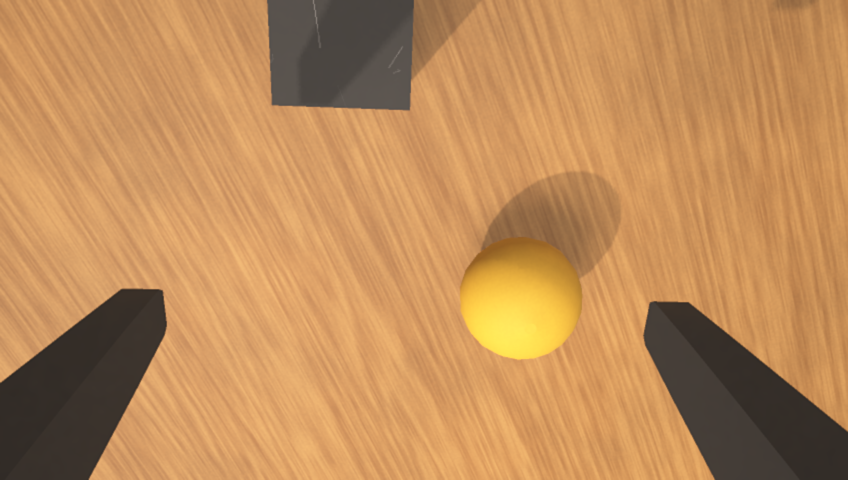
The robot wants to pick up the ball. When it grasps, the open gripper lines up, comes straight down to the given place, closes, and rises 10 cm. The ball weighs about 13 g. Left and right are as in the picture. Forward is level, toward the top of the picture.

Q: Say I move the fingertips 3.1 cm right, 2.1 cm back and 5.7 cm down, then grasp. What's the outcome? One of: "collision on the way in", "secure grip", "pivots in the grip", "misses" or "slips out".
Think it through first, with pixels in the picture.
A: Open fingertips: (353, 270) and (678, 278)
Their height above the table: 1.9 cm
Way in: clear.
The fingers overlap it by 1.5 cm from their tips.
Width at the pads: 3.2 cm
Once gripped, the pads press on it about 20° from head-on.
Weight: about 13 g
Center of mass: (520, 297), 0.8 cm horizontally from the middle of where it's gripped
The pads can hold that.
Answer: secure grip

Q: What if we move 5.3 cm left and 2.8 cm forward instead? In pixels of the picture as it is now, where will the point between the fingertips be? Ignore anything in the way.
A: (99, 176)

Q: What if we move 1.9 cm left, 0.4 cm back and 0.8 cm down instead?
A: (314, 311)

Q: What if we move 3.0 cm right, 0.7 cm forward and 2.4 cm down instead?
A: (547, 229)

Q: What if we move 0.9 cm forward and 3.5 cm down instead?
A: (407, 206)

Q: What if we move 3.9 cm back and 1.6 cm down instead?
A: (410, 424)
